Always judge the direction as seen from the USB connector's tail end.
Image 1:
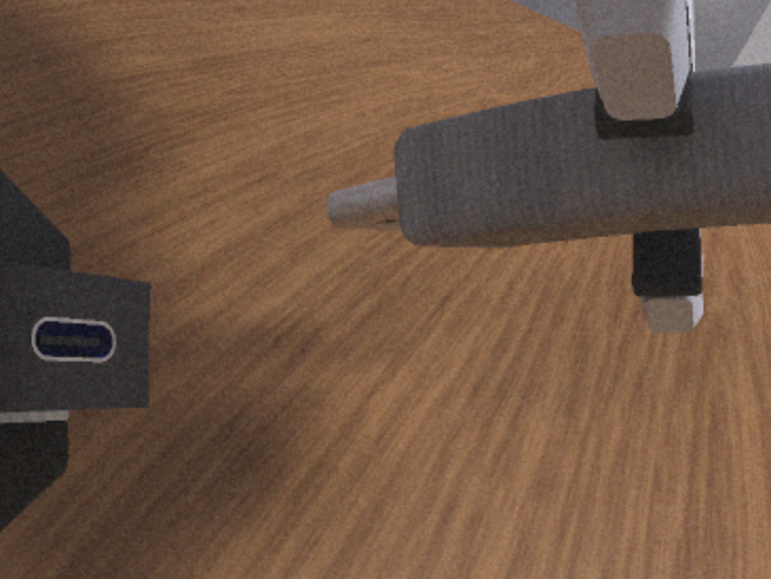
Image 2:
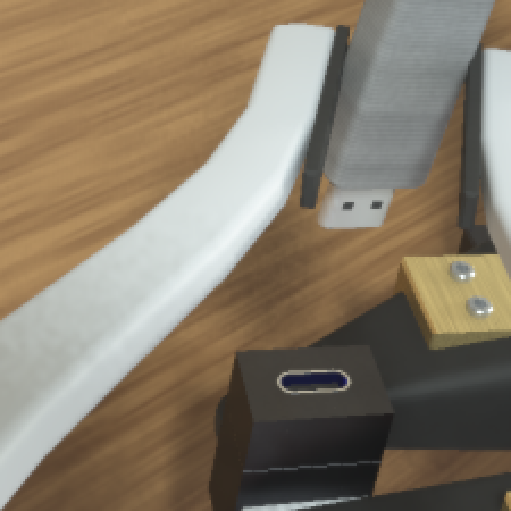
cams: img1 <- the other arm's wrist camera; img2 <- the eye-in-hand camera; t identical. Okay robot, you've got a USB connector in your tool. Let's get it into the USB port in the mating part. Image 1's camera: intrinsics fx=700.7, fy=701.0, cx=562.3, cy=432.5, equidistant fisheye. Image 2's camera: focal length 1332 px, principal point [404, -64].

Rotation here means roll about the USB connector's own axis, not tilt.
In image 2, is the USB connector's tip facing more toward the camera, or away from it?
Away
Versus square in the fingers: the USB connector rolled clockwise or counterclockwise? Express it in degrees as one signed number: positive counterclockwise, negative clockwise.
31
